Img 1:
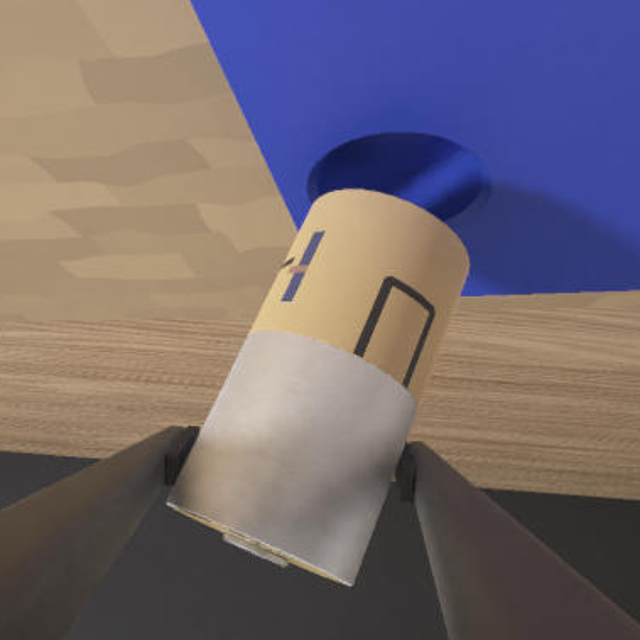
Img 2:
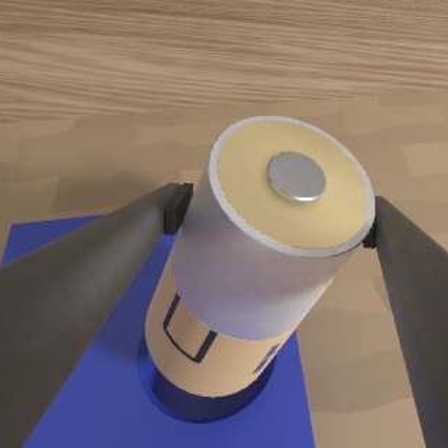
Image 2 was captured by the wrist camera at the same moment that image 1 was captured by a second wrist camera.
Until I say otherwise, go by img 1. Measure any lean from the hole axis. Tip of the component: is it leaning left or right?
Right.

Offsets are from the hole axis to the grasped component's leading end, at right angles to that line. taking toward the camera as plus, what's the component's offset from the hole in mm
+0.8 mm

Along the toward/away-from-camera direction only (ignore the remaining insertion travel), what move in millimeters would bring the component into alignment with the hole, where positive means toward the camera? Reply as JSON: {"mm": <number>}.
{"mm": -0.8}

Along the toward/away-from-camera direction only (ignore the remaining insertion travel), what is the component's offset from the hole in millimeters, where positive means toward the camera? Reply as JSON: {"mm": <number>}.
{"mm": 0.8}

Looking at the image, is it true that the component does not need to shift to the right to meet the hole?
No
